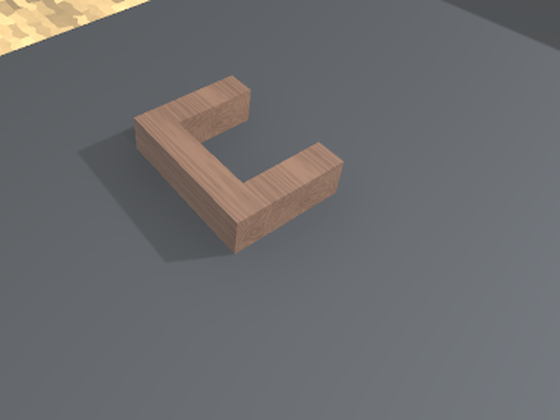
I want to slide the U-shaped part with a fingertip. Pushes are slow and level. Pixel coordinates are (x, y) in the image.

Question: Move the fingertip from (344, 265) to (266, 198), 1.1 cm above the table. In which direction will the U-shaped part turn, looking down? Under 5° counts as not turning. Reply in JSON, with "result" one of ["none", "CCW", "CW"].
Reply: {"result": "none"}
